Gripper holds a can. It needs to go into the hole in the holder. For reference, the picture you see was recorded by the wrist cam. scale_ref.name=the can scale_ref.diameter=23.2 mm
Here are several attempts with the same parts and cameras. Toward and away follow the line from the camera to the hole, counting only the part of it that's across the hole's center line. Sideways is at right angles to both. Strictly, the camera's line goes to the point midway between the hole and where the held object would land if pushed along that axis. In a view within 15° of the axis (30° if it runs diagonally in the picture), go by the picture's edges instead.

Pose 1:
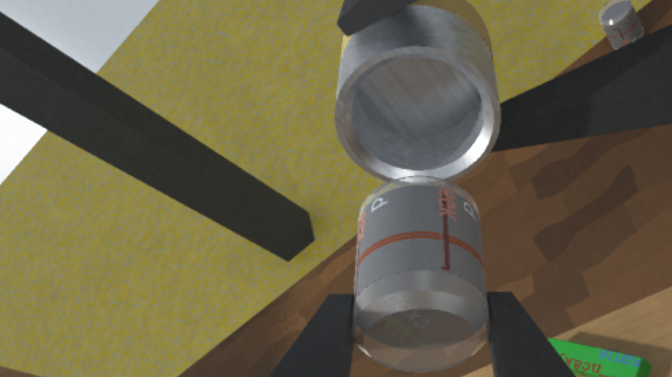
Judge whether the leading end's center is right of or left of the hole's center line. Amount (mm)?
0.0 mm

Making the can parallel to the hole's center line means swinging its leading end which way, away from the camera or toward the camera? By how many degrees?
0°

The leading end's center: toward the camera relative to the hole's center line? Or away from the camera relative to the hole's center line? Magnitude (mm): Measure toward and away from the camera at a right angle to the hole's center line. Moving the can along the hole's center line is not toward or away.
0.0 mm
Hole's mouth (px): (418, 124)

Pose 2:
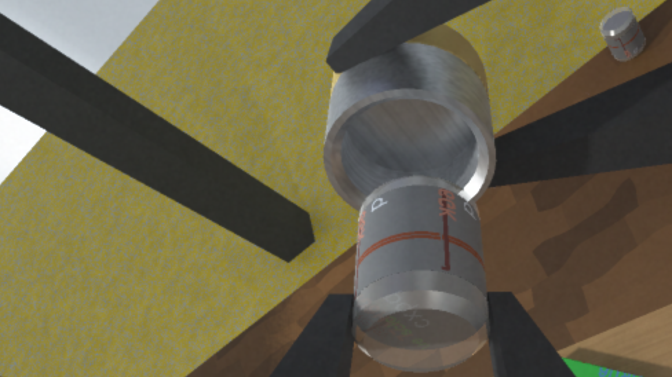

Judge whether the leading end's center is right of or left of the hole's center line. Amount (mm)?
Right, 1.8 mm

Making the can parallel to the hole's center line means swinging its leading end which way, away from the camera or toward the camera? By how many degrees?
0°

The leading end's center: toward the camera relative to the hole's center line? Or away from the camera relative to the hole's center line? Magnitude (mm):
Toward, 2.2 mm
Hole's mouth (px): (410, 164)

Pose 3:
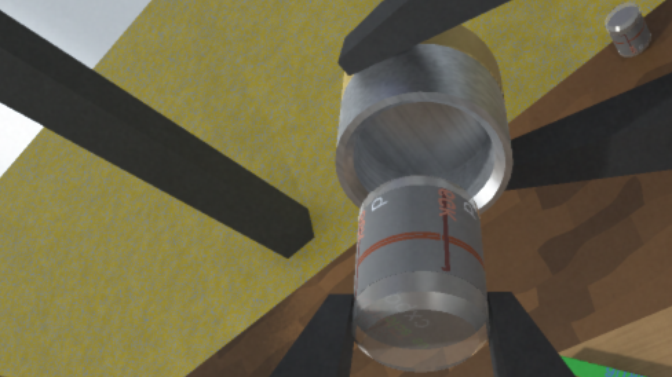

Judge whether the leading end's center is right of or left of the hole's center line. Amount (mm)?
Left, 1.2 mm

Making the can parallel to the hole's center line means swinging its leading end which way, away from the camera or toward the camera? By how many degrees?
0°

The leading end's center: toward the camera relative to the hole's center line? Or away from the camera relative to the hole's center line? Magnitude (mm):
Toward, 0.6 mm
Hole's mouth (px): (424, 169)

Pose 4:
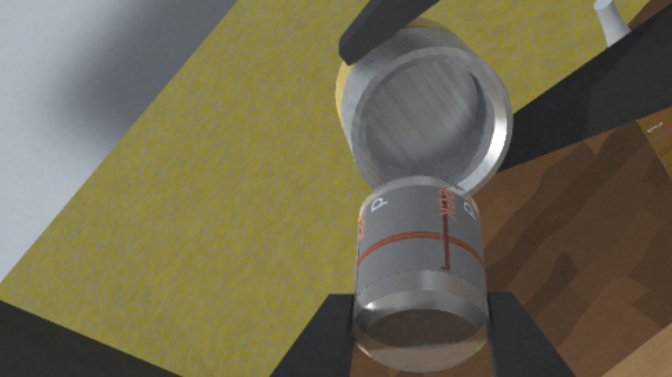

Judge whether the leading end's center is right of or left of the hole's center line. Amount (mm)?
Left, 10.7 mm

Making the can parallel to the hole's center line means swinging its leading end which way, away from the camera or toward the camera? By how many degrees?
Away, 9°

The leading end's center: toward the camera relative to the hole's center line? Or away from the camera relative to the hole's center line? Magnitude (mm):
Away, 1.4 mm
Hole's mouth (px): (434, 135)

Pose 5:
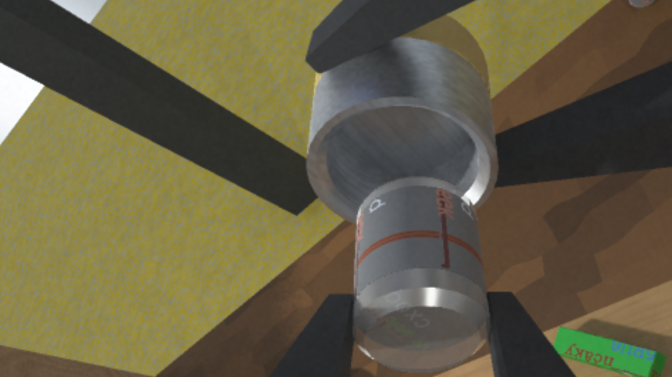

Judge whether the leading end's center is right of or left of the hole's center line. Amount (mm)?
Right, 2.6 mm

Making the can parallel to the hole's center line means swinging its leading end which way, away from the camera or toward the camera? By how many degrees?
Toward, 7°

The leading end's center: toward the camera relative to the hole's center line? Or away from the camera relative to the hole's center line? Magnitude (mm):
Away, 5.1 mm
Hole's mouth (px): (403, 174)

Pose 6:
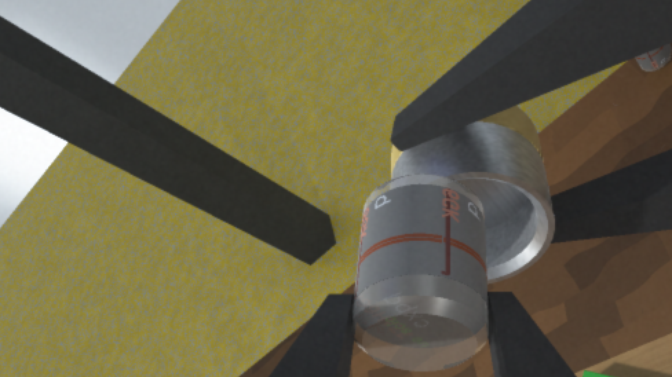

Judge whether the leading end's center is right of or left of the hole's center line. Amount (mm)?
Left, 9.6 mm

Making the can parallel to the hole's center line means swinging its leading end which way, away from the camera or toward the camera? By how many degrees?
Away, 2°

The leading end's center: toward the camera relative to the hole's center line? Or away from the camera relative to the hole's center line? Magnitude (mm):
Toward, 16.5 mm
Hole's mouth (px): (472, 235)
